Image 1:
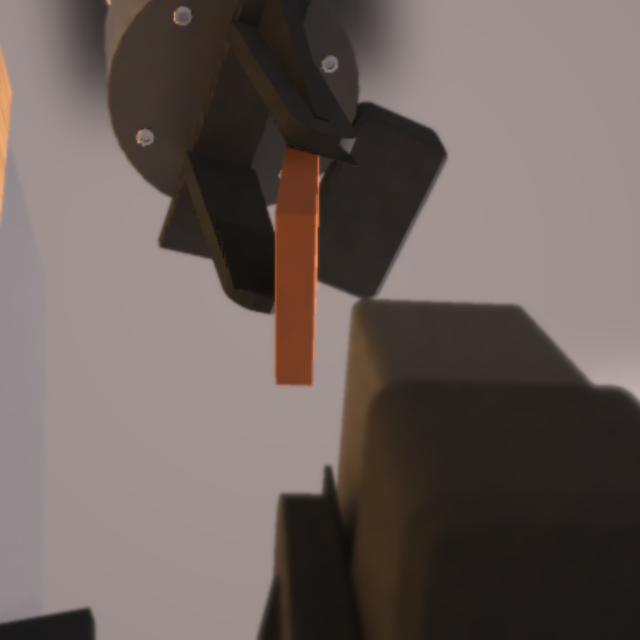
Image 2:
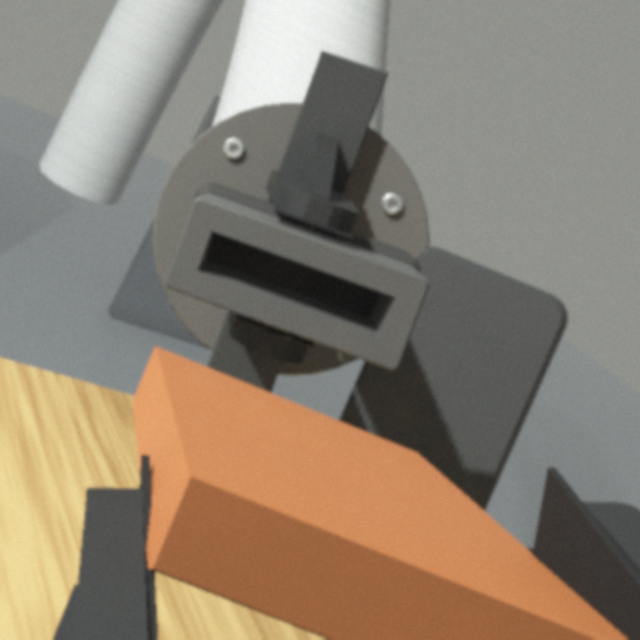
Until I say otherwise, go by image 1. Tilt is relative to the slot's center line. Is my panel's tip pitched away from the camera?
Yes.

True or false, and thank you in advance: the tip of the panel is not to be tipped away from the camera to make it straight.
True

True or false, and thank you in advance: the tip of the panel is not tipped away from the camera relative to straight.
False

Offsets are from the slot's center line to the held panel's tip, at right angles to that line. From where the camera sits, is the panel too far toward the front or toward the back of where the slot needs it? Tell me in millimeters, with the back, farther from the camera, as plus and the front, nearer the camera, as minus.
-3 mm

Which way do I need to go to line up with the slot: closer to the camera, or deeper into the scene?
Deeper into the scene.

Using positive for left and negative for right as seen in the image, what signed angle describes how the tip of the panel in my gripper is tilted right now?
7°

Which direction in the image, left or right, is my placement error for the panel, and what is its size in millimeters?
Left, 8 mm
